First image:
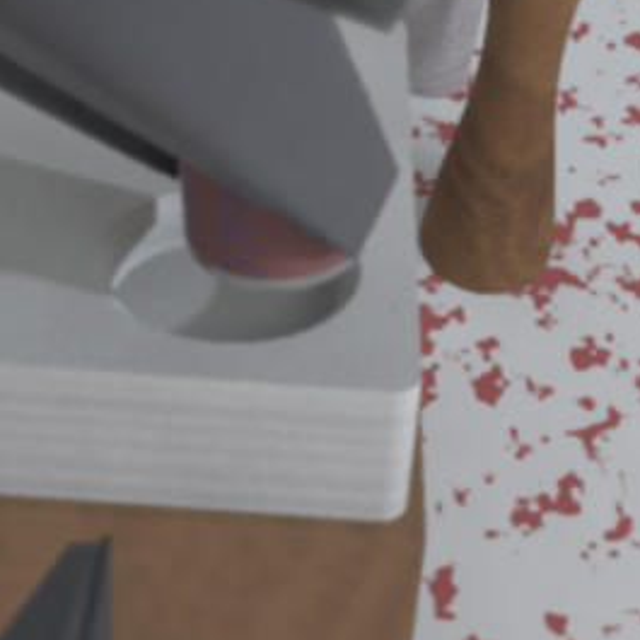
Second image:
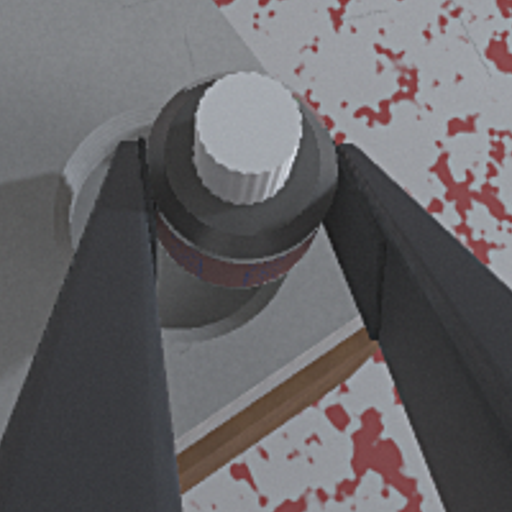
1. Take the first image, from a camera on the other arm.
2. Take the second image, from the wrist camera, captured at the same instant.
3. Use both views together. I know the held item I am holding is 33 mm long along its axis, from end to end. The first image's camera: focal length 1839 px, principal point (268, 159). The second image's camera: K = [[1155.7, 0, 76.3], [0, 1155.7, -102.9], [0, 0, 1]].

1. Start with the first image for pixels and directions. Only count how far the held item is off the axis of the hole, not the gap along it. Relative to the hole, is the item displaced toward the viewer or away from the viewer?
Toward the viewer

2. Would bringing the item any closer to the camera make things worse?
Yes

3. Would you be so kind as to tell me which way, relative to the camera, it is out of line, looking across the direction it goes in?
Toward the camera

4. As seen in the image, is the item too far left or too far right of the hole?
Too far right

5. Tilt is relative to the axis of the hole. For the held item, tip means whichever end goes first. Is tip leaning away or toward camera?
away

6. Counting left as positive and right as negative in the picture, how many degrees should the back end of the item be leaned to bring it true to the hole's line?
-5°
